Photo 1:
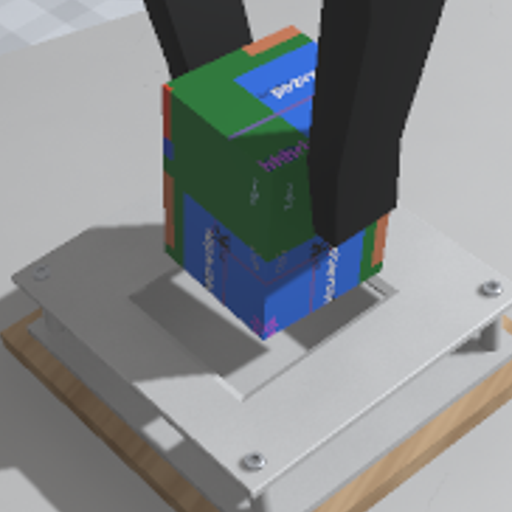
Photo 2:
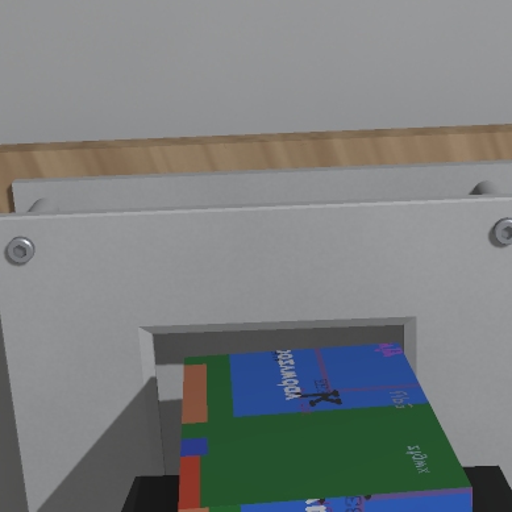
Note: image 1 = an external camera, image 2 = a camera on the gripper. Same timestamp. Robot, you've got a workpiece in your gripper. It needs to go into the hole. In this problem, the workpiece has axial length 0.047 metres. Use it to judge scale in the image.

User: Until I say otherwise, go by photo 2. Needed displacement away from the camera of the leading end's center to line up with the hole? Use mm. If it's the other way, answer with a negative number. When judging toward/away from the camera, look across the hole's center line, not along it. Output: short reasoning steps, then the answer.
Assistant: Photo 2: leading end at (296, 448), hole at (282, 442)
Photo 1: leading end at (272, 261), hole at (255, 292)
Let g be the gap along the axis, d the offset away from photo 2's camera, and s the offset to the right in photo 2
s ≈ 2.3 mm
In photo 2 it looks 1.0 mm out along the axis: 0.54 g + 0.84 d - 0.01 s = 1.0
In photo 1 it looks 6.5 mm out along the axis: 0.71 g - 0.37 d - 0.6 s = 6.5
Solving: g = 8.8 mm, d = -4.4 mm
Answer: 4.4
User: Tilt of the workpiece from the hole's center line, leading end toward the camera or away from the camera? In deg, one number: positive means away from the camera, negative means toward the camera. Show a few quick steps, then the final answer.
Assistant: Leading end at (296, 448)
10 mm back along its center line: (302, 478)
If it were straight, that would be at (296, 484)
The difference has a component of 5.7 px toward the camera
At about 5.46 px/mm, that's 5.7 / 5.46 = 1.0 mm
Its rear end leans asin(1.0 / 10) = 6° that way, so its leading end points away from the camera
Answer: 6
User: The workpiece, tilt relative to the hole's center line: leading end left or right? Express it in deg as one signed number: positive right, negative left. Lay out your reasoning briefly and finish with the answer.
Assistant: Leading end at (296, 448)
10 mm back along its center line: (302, 478)
If it were straight, that would be at (296, 484)
The difference has a component of 5.3 px right
At about 6.39 px/mm, that's 5.3 / 6.39 = 0.8 mm
Its rear end leans asin(0.8 / 10) = 5° that way, so its leading end points left
Answer: -5
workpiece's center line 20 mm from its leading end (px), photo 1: (276, 195)
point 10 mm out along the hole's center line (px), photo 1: (250, 261)
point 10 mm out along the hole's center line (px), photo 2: (282, 475)
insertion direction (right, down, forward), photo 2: [0.01, -0.33, 0.95]
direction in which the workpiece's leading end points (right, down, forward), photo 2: [-0.07, -0.22, 0.97]
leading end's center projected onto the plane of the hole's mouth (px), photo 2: (295, 420)
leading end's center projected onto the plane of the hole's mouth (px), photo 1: (276, 288)
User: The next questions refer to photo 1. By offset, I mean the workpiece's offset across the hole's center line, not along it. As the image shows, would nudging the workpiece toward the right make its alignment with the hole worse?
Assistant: Yes
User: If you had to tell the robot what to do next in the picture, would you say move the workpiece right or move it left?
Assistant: I'd say move it left.
